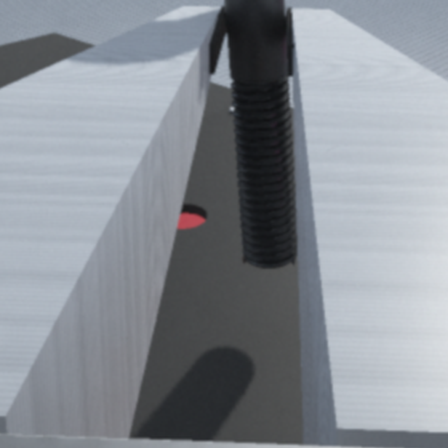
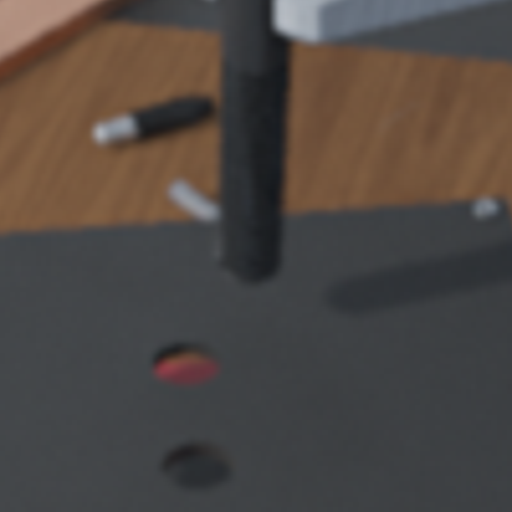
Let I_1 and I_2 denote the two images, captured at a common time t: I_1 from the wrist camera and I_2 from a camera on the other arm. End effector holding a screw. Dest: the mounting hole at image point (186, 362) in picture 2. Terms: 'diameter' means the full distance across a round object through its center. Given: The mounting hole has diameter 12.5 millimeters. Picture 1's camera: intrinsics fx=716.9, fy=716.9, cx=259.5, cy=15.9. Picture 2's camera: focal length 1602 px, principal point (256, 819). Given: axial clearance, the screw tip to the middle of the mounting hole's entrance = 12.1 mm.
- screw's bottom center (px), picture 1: (270, 253)
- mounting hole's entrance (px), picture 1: (268, 258)
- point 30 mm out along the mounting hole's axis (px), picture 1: (271, 141)
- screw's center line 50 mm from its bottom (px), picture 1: (256, 22)
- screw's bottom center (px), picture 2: (249, 265)
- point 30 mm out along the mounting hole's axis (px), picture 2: (177, 212)
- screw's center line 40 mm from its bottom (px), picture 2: (256, 52)
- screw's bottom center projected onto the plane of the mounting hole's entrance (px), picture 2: (251, 322)
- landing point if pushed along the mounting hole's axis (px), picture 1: (269, 303)

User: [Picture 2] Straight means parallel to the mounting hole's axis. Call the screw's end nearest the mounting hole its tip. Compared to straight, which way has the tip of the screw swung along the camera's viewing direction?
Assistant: Away from the camera

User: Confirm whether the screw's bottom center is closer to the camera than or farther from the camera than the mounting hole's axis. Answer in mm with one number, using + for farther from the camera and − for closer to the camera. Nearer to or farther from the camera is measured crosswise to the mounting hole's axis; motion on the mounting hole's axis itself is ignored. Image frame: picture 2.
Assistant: 11.5

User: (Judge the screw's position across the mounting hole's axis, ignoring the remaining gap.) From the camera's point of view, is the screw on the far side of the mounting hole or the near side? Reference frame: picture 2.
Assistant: The far side

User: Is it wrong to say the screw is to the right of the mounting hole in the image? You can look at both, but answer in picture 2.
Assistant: No

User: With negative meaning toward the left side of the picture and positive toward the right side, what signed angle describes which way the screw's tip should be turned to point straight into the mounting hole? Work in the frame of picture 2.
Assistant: +3°

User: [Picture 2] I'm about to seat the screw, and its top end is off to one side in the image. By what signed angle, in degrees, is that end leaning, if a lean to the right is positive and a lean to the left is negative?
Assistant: 3°
